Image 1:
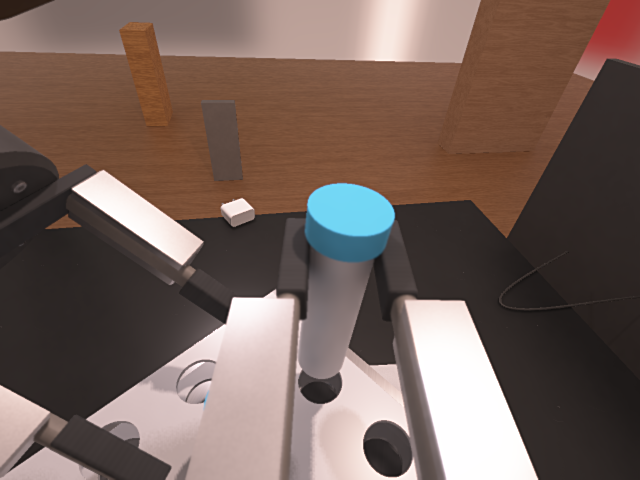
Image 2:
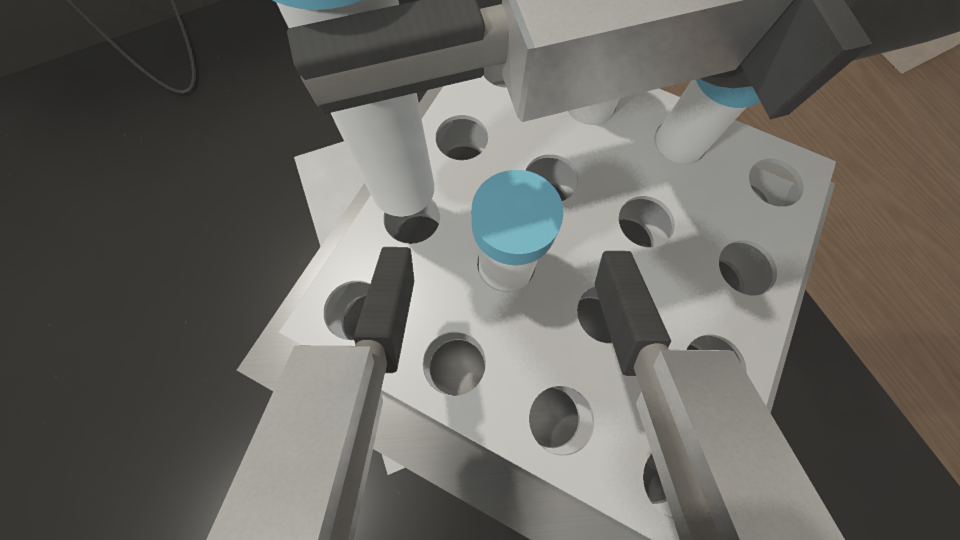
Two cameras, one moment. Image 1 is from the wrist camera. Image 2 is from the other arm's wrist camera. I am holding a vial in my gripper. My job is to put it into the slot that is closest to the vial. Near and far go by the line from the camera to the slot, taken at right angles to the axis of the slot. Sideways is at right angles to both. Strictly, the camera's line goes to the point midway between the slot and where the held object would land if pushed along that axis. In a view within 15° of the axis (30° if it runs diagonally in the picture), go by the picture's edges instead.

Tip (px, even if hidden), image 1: [320, 357]
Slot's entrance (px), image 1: [320, 381]
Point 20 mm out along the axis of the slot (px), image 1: [322, 364]
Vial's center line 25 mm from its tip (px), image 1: [325, 331]
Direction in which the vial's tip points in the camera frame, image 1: [-0.12, 0.75, 0.65]
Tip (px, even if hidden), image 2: [403, 189]
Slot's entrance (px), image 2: [411, 217]
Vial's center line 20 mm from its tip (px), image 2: [393, 160]
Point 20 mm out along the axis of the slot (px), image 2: [404, 197]
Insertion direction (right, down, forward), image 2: [-0.02, 0.30, 0.95]
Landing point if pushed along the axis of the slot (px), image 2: [414, 219]
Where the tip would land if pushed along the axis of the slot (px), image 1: [317, 382]
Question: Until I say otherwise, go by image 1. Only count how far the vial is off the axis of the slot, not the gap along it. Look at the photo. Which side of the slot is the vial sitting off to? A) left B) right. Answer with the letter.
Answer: A
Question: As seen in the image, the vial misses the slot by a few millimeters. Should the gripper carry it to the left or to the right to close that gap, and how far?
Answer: To the right, 1.4 mm
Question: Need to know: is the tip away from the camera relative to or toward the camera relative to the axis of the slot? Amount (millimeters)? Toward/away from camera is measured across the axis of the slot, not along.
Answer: 1.1 mm toward
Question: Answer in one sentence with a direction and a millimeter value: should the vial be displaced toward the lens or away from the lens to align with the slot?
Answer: It should be displaced 1.1 mm away from the lens.
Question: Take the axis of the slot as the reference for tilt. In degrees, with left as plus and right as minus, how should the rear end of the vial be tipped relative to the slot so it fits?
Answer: +3°
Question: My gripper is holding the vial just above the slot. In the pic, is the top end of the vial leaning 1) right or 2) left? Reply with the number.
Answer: 1
